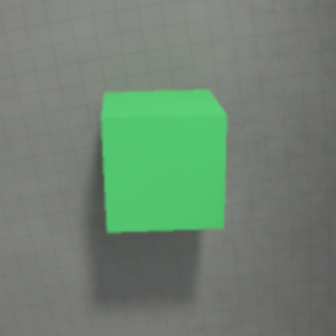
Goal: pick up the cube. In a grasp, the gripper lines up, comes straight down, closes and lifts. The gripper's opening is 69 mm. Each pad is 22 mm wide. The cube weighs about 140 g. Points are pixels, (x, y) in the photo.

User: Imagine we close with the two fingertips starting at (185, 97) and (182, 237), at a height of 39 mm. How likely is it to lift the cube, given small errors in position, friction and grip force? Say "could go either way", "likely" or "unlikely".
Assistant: likely
